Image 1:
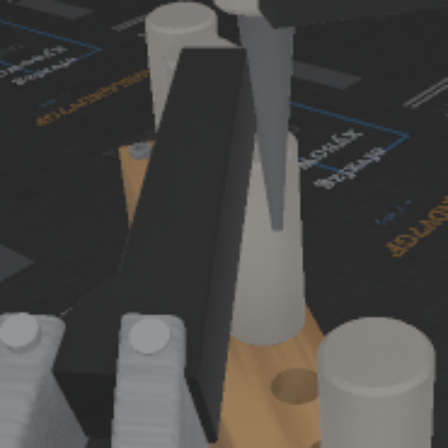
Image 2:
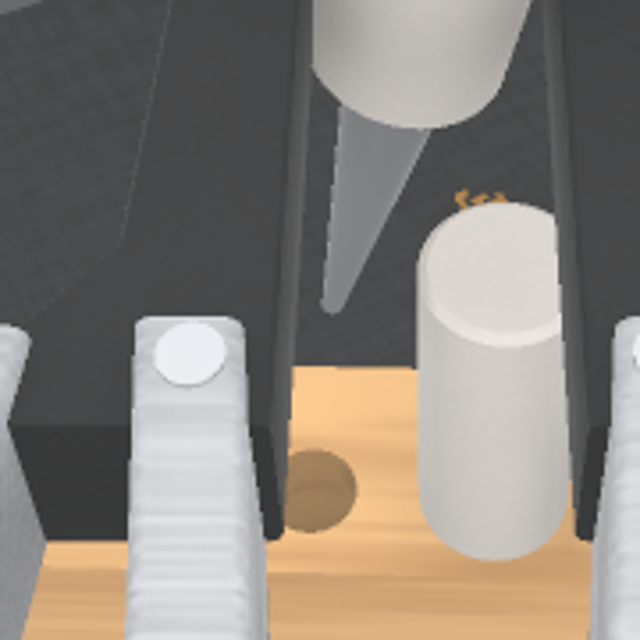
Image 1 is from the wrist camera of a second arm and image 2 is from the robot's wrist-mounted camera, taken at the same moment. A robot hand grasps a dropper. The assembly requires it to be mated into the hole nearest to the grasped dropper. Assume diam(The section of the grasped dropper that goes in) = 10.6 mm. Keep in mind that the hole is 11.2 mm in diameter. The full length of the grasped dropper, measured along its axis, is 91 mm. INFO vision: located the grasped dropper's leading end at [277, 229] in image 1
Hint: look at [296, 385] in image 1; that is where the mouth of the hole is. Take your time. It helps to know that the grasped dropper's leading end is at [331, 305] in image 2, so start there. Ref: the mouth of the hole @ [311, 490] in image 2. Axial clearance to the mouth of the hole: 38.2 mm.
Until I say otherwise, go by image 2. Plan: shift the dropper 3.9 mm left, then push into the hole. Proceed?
Not yet. Swing the dropper's rear end 10.4 degrees left and 4.5 degrees away from the camera, pivoting on its tip. Then make that move, and slide it straight in.
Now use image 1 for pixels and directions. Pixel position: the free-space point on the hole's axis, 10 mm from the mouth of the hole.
[294, 350]
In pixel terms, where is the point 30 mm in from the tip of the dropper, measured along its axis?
[269, 78]
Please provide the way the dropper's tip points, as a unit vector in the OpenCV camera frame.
[0.01, 0.95, 0.31]
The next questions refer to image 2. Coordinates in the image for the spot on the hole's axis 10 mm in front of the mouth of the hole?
[307, 448]
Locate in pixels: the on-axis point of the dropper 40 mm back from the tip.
[397, 77]
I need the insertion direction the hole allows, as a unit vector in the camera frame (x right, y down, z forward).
[0.00, 0.71, 0.70]
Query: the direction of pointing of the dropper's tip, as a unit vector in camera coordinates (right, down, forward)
[-0.19, 0.66, 0.73]
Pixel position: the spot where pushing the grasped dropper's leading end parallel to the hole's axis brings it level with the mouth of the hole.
[343, 484]
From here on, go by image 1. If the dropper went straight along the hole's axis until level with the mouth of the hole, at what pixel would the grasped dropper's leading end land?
[287, 375]
